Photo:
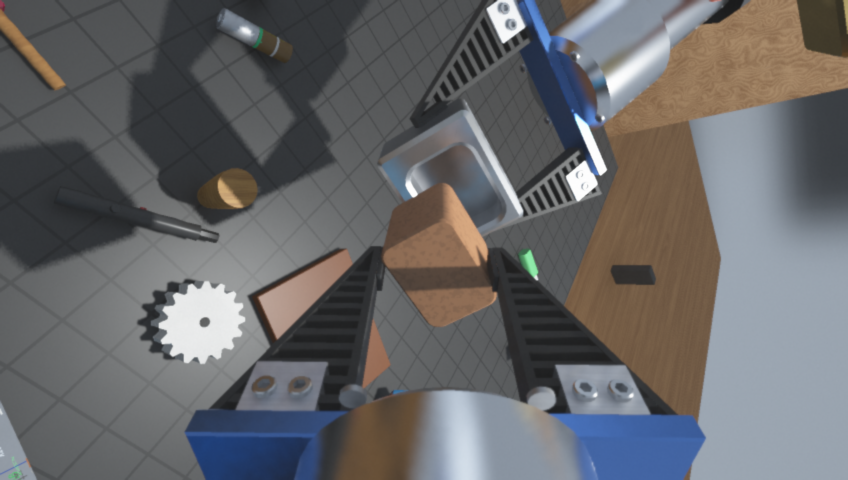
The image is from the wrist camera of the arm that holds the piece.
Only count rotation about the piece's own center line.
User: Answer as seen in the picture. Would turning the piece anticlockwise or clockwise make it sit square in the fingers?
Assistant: clockwise
